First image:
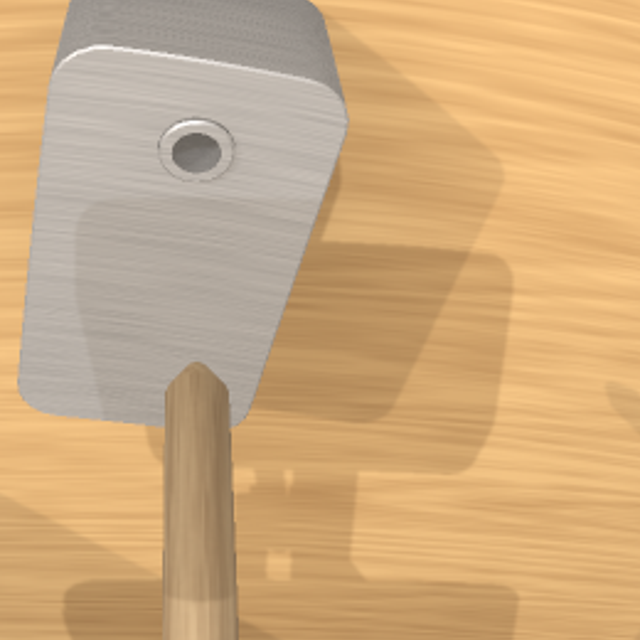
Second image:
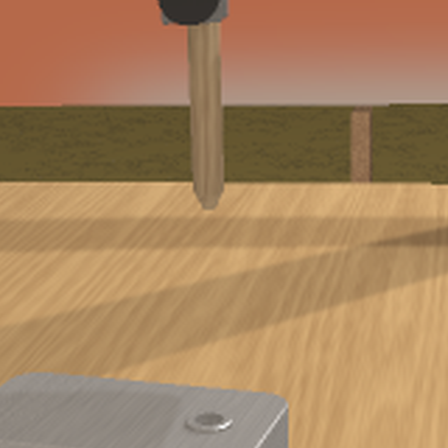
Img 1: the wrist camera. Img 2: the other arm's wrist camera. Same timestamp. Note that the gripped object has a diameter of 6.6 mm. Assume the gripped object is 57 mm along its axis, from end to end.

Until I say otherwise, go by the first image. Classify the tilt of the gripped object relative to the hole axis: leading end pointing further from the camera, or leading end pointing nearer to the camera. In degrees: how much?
1 degree further

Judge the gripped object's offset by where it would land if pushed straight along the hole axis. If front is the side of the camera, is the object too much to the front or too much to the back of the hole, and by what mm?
Too much to the front, 2 mm.

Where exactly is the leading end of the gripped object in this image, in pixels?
(196, 370)

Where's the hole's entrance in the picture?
(196, 153)

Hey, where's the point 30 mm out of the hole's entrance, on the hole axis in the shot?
(197, 278)

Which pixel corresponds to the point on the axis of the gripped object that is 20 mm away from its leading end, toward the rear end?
(198, 514)

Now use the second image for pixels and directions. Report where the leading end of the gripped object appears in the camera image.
(209, 208)

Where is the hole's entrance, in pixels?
(209, 419)

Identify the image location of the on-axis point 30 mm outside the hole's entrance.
(203, 294)

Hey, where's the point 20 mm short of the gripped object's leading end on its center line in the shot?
(206, 113)

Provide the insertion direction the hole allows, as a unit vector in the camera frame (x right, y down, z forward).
[0.03, 0.92, 0.40]

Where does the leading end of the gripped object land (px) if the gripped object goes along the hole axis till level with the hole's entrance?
(218, 419)

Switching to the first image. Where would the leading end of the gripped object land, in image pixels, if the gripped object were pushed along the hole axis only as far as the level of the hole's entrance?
(195, 140)
